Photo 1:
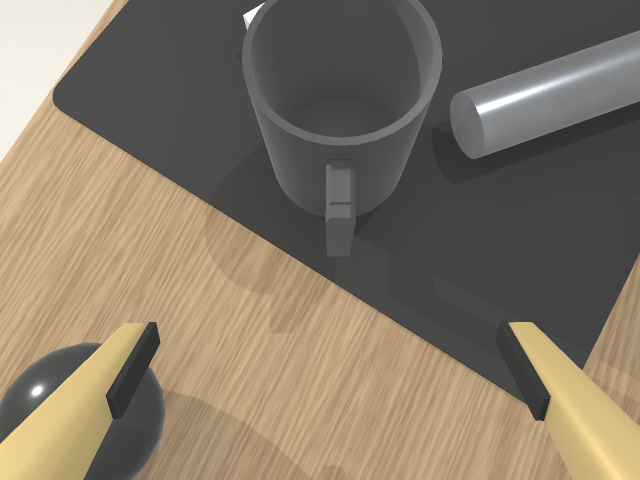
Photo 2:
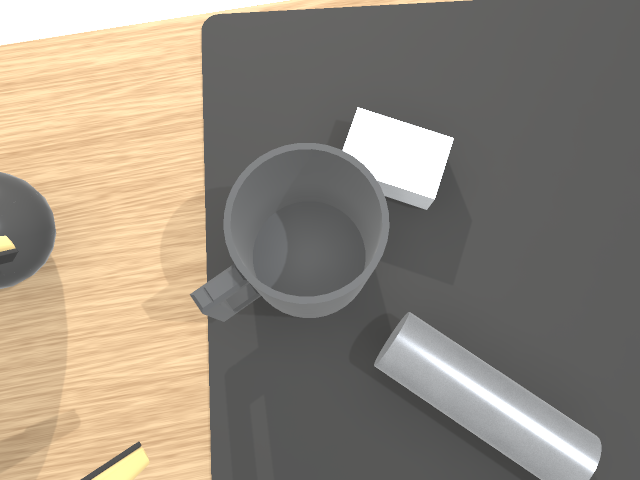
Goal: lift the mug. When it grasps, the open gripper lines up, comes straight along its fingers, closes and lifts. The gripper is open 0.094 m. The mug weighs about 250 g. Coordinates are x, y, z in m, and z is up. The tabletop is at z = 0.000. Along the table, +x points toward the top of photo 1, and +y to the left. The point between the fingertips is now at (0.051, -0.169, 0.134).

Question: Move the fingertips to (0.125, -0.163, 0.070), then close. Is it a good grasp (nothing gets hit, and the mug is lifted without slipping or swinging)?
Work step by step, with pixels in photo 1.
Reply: Open fingertips: (211, 174) and (417, 172)
Their height above the table: 0.070 m
Way in: clear.
The fingers overlap it by 0.027 m from their tips.
Width at the pads: 0.013 m
Once gripped, the pads press on it head-on.
Weight: about 250 g
Center of mass: (339, 132)
The pads can hold that.
Answer: Yes
